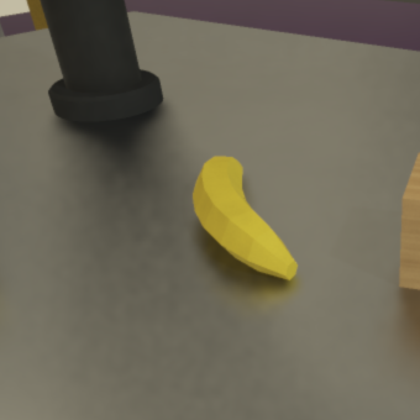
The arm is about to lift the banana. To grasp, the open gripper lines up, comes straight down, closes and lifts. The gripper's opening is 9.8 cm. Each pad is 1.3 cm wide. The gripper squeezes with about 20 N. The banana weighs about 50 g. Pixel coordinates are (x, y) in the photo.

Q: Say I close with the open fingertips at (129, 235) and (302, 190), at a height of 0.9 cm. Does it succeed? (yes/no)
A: yes
